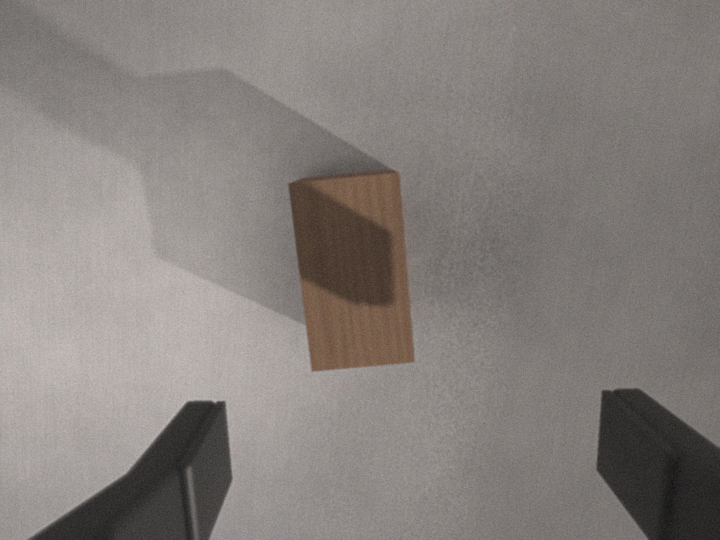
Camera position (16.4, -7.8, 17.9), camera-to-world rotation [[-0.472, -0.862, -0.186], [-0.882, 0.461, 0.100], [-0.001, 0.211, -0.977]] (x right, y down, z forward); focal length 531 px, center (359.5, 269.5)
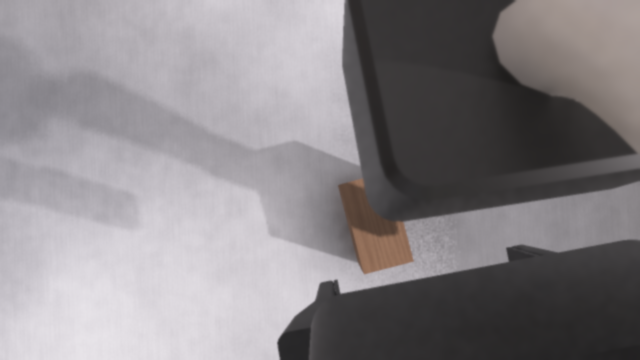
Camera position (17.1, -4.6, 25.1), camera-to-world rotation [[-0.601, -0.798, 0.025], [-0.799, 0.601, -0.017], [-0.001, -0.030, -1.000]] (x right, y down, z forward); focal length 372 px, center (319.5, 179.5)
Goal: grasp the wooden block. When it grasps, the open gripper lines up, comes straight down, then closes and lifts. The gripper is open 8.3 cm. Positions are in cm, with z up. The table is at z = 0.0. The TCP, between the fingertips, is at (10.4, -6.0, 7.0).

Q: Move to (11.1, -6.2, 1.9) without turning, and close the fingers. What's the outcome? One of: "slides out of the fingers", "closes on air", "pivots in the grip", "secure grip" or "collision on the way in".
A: secure grip

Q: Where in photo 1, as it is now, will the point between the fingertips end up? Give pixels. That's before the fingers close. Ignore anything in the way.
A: (395, 332)

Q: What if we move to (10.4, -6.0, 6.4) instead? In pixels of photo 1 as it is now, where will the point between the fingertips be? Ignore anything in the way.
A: (411, 423)

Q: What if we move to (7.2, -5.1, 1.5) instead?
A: (418, 439)

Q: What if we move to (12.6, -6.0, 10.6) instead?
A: (371, 444)

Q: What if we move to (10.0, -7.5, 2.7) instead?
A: (451, 352)
